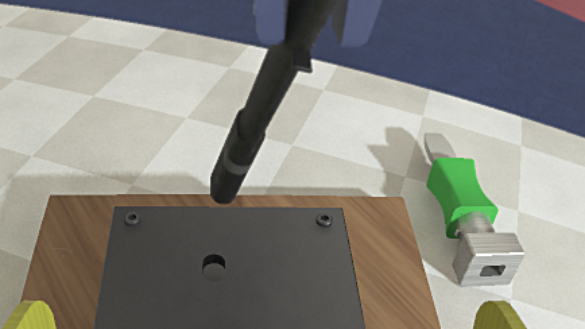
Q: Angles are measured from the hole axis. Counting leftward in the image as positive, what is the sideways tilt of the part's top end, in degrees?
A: -14°
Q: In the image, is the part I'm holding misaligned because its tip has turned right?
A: No
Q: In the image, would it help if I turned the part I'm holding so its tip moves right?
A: Yes
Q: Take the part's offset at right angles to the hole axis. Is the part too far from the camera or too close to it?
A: Too close to the camera, by 3 mm.
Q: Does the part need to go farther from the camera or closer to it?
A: Farther from the camera, by 3 mm.
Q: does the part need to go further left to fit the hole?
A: yes
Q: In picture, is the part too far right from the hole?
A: Yes
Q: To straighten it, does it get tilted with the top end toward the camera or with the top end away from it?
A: Top away
